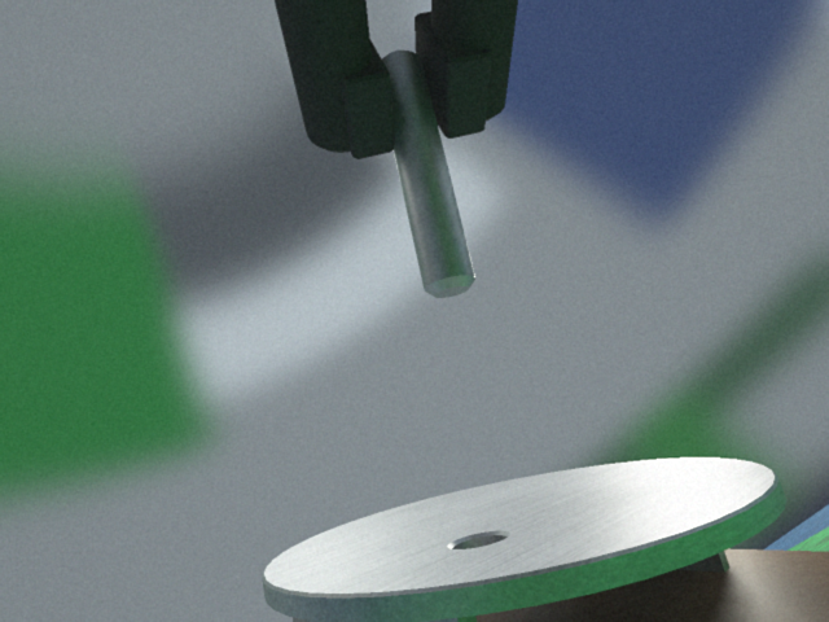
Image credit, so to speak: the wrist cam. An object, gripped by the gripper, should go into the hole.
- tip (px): (451, 292)
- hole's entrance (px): (478, 539)
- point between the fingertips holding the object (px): (406, 119)
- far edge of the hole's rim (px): (478, 533)
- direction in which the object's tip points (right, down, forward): [0.20, 0.95, -0.22]
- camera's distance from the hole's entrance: 8.6 cm
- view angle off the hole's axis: 79 deg
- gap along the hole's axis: 38.8 mm
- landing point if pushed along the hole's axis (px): (511, 544)
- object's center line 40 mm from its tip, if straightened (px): (403, 90)
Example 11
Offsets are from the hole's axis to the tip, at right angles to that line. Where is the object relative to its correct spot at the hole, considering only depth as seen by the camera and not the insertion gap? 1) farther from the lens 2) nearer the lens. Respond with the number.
2
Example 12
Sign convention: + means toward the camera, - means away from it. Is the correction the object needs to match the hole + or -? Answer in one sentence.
The correction is -.
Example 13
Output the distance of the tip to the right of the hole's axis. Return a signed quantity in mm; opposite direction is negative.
4.7
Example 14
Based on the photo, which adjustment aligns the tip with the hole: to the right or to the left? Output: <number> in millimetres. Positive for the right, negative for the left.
-4.7
